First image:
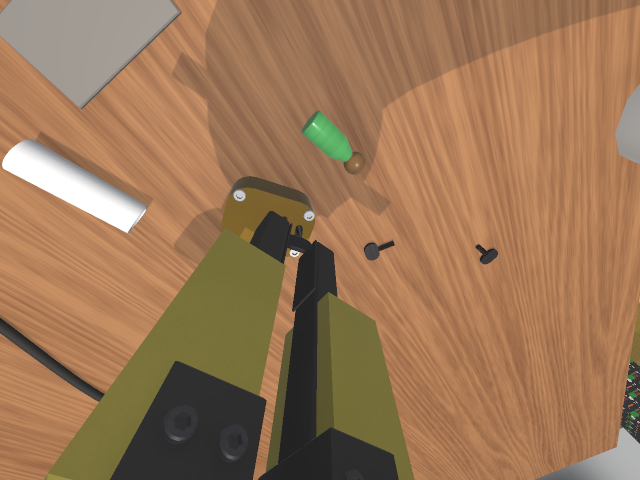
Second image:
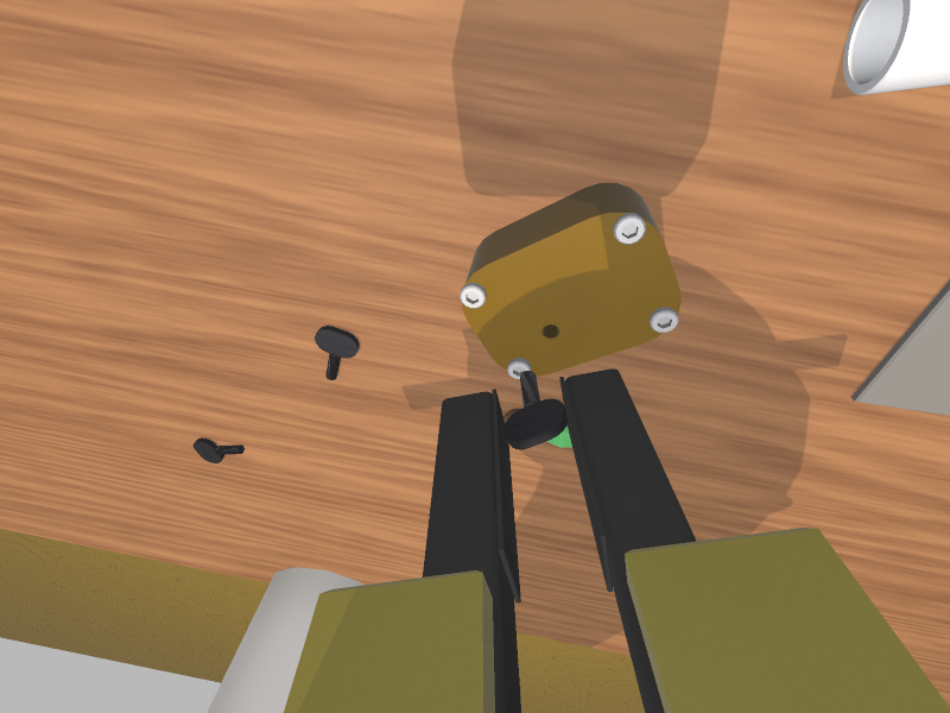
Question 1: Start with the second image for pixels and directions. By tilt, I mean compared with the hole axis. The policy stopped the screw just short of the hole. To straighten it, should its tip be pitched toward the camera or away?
Its tip should be pitched toward the camera.

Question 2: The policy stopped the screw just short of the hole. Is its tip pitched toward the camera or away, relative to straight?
Its tip is pitched away from the camera.

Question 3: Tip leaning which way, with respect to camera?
Away from the camera.

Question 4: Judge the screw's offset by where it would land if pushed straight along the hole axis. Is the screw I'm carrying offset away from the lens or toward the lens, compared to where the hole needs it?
It's offset away from the lens.

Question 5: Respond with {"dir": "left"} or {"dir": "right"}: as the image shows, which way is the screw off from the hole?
{"dir": "left"}

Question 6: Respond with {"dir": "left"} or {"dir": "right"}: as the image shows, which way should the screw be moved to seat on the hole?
{"dir": "right"}

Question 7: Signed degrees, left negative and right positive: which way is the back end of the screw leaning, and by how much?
+8°

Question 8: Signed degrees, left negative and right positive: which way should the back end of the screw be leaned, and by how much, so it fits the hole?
-8°

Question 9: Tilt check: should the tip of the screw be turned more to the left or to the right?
right
